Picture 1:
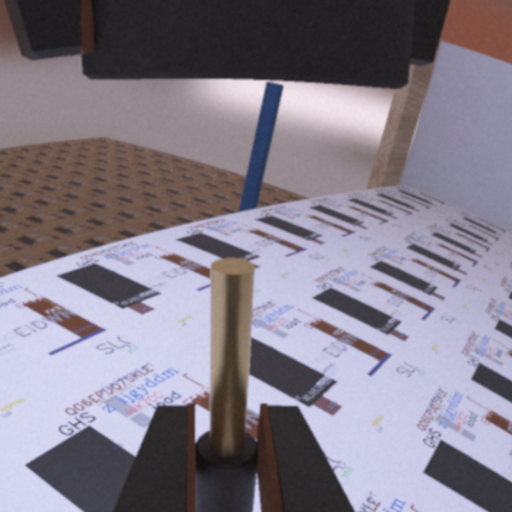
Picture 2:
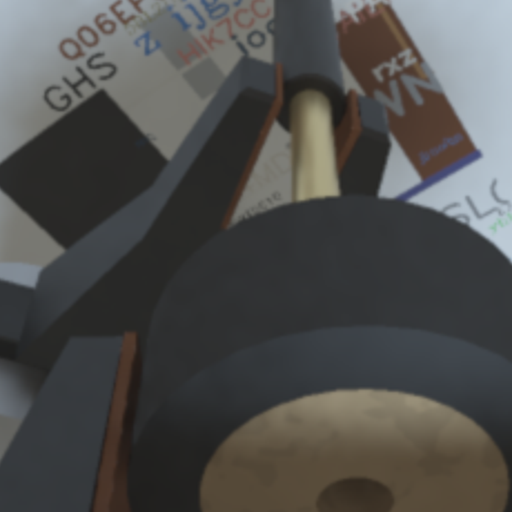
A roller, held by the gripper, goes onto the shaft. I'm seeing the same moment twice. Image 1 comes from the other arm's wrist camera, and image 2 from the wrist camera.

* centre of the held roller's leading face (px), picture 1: (245, 72)
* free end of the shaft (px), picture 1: (232, 265)
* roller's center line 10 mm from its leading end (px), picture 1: (246, 5)
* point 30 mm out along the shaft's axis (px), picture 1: (236, 68)
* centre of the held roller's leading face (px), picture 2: (345, 359)
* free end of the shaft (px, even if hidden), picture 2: (317, 226)
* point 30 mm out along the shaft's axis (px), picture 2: (326, 373)
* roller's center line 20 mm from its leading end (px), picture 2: (354, 496)
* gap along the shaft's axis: 29.4 mm
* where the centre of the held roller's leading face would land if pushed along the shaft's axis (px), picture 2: (333, 217)
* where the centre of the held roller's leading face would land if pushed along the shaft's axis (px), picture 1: (240, 260)
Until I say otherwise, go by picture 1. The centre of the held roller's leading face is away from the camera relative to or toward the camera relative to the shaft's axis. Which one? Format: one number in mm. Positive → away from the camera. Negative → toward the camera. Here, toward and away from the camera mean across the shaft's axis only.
2.2
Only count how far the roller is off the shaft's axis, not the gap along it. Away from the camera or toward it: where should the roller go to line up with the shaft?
Toward it
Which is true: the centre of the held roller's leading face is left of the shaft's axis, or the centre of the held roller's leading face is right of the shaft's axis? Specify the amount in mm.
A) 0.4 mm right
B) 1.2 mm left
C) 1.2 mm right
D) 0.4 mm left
C
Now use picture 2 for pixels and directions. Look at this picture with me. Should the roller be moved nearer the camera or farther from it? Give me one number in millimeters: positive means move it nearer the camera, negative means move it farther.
-1.3 mm
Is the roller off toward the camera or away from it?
toward
